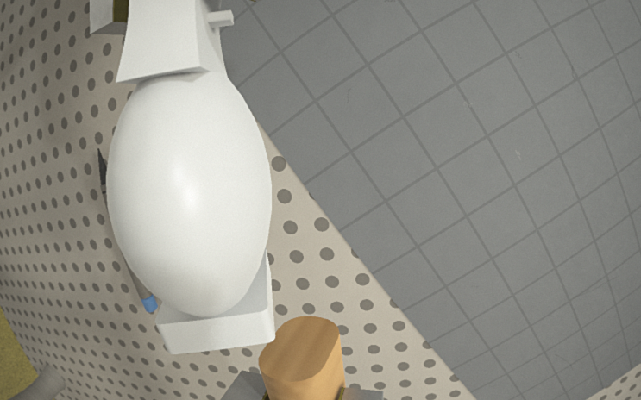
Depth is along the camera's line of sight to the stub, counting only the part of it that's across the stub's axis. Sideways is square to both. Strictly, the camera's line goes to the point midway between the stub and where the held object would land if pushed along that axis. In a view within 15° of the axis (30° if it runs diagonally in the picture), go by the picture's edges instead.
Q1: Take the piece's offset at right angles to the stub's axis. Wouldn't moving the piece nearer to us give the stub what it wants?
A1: Yes
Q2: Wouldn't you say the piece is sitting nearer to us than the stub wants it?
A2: No
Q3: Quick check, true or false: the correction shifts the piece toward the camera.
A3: True
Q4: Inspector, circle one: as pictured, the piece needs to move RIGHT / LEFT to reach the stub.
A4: Right
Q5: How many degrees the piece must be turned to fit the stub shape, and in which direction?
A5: 30° clockwise
